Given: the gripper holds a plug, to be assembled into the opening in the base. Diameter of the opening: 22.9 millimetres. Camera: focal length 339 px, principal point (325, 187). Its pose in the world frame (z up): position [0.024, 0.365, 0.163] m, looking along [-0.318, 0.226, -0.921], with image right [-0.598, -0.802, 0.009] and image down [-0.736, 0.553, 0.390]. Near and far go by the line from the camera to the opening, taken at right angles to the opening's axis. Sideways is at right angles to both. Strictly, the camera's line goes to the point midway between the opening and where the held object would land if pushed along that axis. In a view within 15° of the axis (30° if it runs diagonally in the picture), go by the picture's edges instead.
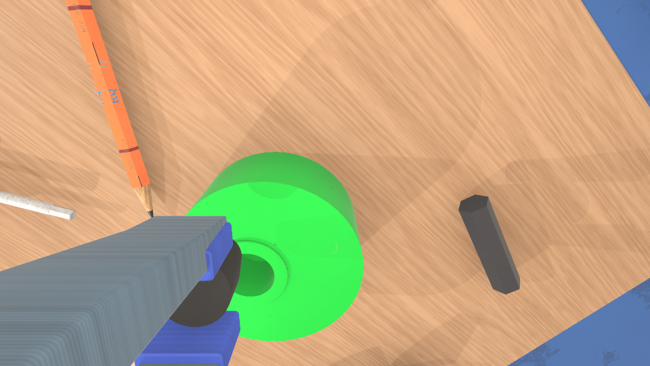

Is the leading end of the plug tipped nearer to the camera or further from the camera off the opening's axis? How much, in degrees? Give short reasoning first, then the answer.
If it were straight, the plug would be seen about 38° from end-on
It's seen about 29° from end-on
Its back end leans 38 - 29 = 9° nearer to the camera, so its leading end points further from the camera
Final answer: further, 9°
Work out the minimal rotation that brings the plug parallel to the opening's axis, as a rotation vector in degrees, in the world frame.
[-6, -9, 0]
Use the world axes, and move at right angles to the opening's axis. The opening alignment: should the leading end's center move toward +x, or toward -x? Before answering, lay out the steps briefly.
Move to the right ≈ 13.8 mm, along [-0.87, -0.50, 0.00]
Move further from the camera ≈ 15.2 mm, along [-0.50, 0.87, 0.00]
x: 13.8 × -0.87 + 15.2 × -0.5 = -19.6 mm
Final answer: -x
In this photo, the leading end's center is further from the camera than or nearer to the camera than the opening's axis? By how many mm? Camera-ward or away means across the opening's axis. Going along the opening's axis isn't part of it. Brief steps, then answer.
Leading end at (219, 255), opening at (248, 275)
Gap along the axis ≈ 13.0 mm
Pushed straight in, it lands at (228, 237)
Its miss has a component of 29.7 px nearer to the camera
Scale that way ≈ 1.96 px/mm
Offset = 29.7 / 1.96 = 15.2 mm
Final answer: nearer, 15.2 mm
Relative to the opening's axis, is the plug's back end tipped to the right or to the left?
left
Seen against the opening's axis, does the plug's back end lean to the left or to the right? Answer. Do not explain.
left
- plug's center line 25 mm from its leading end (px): (194, 288)
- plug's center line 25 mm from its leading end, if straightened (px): (196, 301)
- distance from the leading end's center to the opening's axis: 20.6 mm
